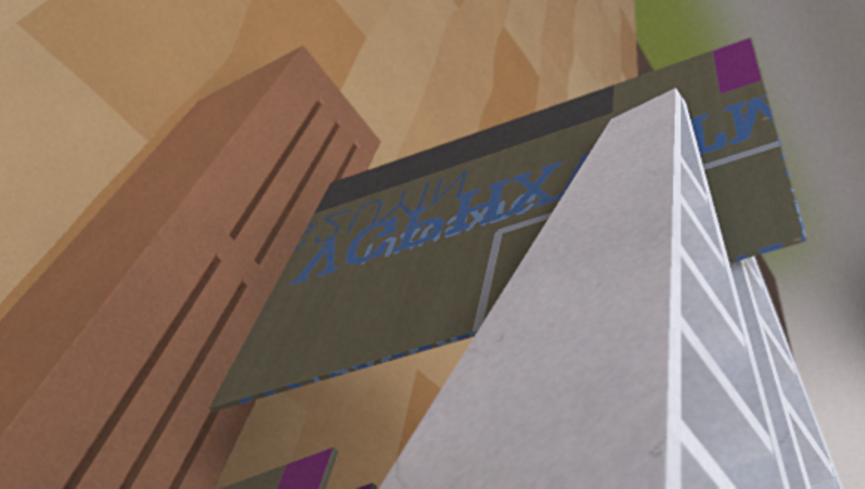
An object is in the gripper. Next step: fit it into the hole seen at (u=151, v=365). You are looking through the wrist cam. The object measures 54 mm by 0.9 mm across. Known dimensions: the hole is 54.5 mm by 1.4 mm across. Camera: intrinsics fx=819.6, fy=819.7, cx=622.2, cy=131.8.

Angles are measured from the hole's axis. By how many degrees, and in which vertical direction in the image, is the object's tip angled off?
5° up

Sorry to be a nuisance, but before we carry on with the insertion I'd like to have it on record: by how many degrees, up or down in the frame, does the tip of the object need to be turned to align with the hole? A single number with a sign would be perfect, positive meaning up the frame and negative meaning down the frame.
-5°

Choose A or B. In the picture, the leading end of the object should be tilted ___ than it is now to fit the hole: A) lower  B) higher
A

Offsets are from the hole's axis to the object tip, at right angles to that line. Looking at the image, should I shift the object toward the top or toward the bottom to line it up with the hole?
Shift it toward the bottom of the image.

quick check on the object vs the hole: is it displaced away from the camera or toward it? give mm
away from the camera, 8.2 mm

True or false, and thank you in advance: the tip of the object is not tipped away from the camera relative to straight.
True

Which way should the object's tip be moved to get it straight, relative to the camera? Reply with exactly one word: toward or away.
away
